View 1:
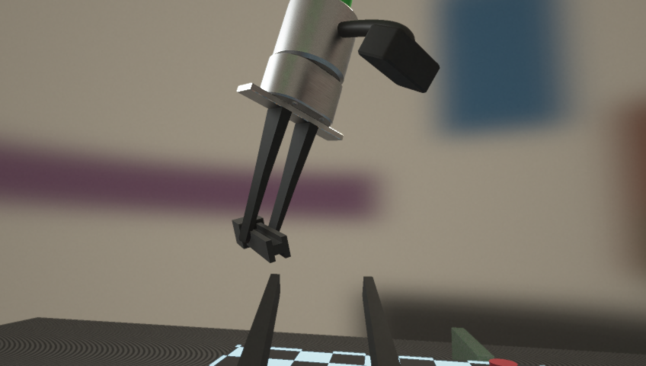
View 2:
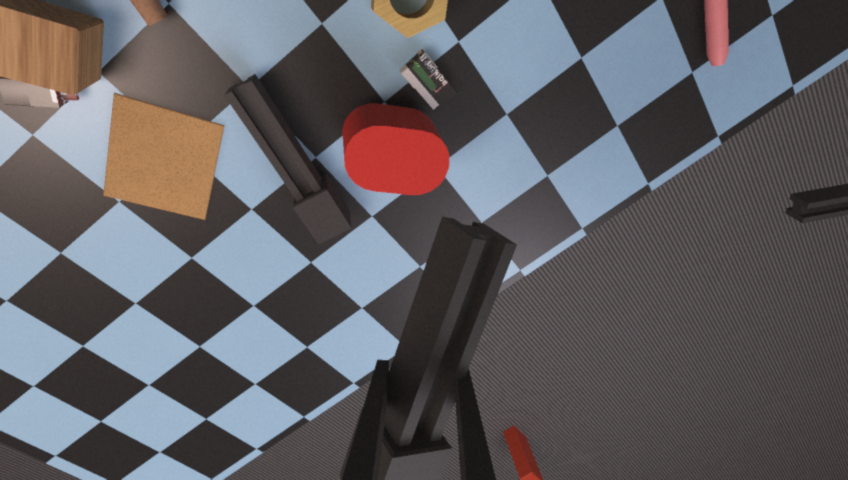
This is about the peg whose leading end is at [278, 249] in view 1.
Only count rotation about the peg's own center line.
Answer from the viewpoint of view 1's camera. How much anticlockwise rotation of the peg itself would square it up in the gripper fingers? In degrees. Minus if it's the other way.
-31.6
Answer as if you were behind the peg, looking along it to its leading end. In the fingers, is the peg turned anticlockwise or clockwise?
clockwise
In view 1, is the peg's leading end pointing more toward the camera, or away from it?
toward
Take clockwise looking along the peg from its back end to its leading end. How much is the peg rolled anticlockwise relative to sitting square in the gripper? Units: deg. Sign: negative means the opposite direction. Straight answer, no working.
-31.6
